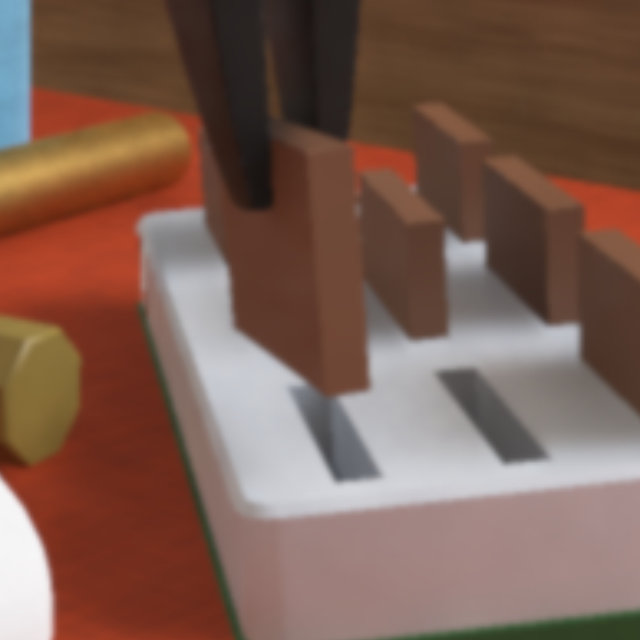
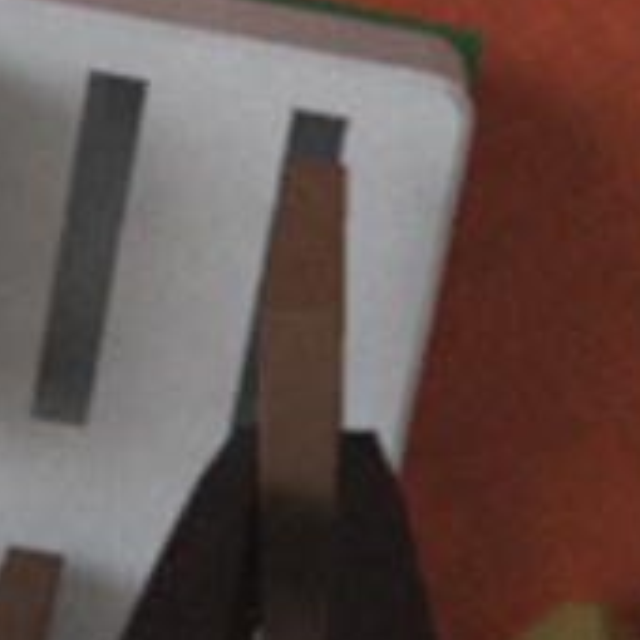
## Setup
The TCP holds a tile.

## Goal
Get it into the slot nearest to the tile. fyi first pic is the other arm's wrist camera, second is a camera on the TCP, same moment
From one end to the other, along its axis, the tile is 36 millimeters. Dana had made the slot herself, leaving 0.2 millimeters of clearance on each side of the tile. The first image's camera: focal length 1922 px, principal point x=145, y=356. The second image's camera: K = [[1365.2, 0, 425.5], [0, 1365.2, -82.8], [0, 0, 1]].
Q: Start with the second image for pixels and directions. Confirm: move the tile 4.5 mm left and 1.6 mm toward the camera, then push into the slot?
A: No. Twist the tile 10 degrees clockwise, as seen from its back end. Then make that move, and push it straight in.
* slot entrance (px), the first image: x=331, y=429
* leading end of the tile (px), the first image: x=297, y=357
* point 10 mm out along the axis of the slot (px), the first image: x=328, y=368
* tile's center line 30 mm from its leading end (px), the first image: x=281, y=168
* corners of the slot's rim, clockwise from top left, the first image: x=286, y=386, x=329, y=382, x=384, y=478, x=334, y=483
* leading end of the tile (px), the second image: x=315, y=348
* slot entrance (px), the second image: x=286, y=288
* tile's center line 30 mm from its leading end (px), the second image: x=301, y=506
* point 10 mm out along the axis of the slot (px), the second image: x=280, y=324
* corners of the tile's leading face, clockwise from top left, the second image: x=287, y=162, x=348, y=162, x=342, y=525, x=284, y=525
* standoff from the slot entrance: 11.9 mm
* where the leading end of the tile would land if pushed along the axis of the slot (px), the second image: x=320, y=304
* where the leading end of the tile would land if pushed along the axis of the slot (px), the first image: x=301, y=429
